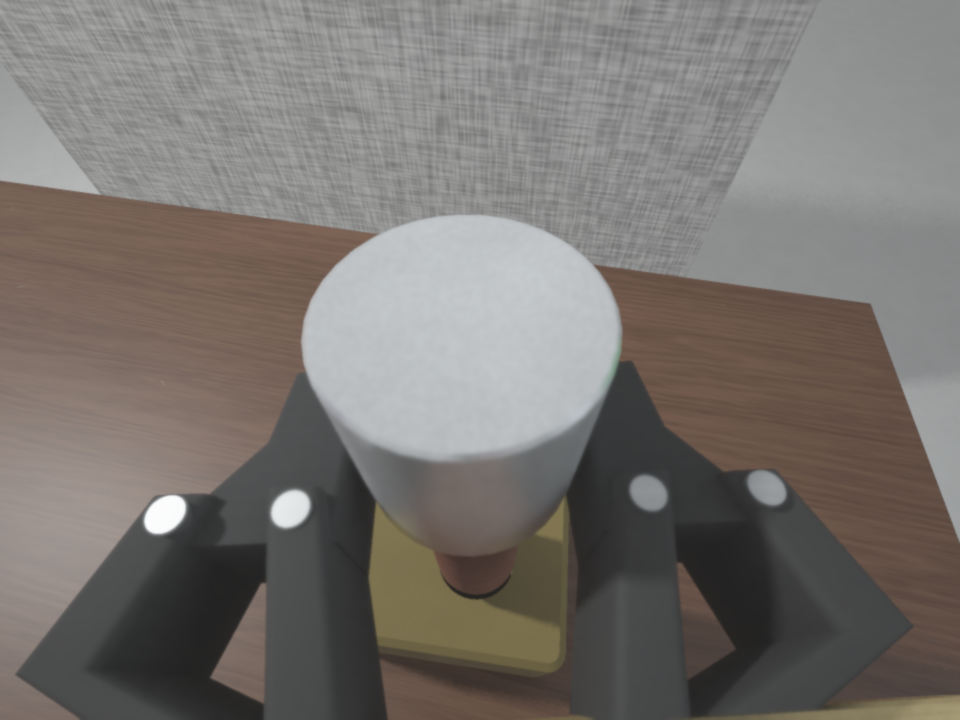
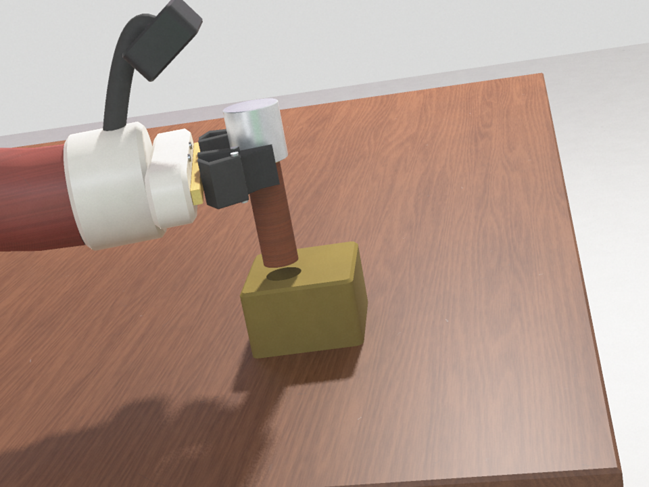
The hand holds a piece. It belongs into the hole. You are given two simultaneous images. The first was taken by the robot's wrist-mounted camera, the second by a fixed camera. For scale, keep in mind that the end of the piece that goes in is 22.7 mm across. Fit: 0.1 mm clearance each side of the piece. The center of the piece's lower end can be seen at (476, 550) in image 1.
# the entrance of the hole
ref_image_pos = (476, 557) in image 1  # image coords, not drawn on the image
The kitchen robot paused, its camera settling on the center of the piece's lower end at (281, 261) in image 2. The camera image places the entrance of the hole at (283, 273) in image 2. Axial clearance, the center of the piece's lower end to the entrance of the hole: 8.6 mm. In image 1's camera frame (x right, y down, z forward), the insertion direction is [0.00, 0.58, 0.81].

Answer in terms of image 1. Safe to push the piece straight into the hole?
Yes. It's lined up and straight, so guide it straight in.
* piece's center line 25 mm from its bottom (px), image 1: (474, 524)
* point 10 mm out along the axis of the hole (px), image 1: (476, 549)
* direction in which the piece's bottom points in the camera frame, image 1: [0.01, 0.58, 0.81]
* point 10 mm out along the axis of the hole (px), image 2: (280, 259)
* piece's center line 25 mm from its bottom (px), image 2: (273, 224)
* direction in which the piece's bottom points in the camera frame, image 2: [0.17, 0.94, 0.31]
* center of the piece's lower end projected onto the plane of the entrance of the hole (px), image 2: (283, 273)
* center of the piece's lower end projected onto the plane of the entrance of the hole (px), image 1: (476, 557)
